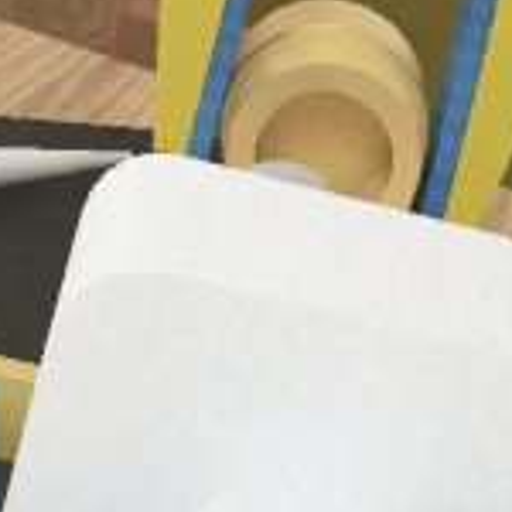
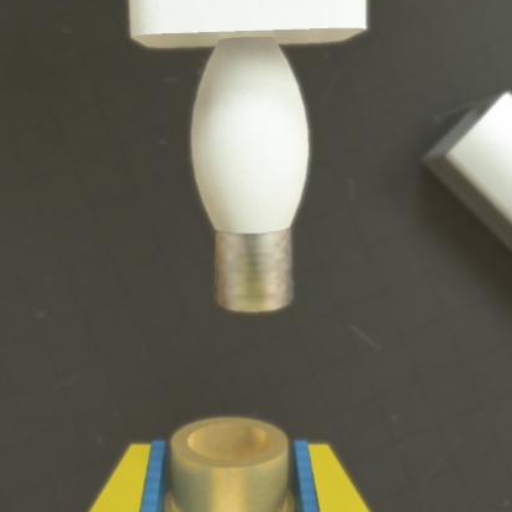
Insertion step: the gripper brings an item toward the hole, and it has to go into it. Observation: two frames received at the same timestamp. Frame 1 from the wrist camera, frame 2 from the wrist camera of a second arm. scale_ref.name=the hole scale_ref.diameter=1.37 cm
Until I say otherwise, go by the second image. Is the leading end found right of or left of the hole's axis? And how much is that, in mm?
right, 4.0 mm

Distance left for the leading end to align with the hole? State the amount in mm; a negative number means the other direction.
4.0

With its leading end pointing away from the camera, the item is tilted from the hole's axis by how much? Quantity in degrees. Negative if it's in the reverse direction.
1.4

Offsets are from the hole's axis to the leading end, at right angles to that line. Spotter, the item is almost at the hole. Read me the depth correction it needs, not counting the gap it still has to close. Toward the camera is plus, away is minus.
+0.9 mm

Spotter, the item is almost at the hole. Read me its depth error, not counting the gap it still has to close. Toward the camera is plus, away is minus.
-0.9 mm

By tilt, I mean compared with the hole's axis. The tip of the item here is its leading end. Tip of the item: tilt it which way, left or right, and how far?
1.8° to the left
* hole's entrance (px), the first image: (323, 159)
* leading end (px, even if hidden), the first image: (276, 230)
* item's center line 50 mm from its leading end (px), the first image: (287, 466)
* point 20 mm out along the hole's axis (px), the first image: (323, 222)
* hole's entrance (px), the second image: (229, 440)
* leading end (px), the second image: (254, 301)
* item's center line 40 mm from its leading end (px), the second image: (246, 51)
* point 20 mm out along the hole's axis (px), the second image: (229, 321)
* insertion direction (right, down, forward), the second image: [0.00, 1.00, 0.09]
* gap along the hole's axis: 23.1 mm
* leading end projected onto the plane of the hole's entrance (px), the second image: (253, 438)
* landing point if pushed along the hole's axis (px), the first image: (282, 156)

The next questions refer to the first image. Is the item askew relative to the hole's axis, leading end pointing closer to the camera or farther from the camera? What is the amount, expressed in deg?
farther, 0.9°
